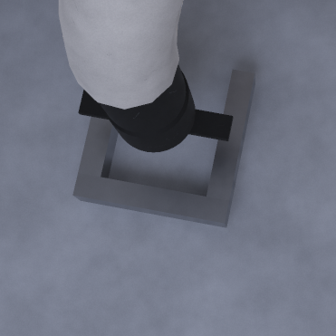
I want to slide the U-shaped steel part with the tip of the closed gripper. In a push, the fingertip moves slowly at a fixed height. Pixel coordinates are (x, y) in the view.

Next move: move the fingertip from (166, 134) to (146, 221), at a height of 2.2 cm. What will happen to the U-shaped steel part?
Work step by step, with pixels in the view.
In the view, it goes mostly down.
The center of mass is at (163, 153).
The push's line passes through the center of mass.
Pushing down, through the center of mass, slides it with almost no turn.
Answer: It slides along with almost no turn.
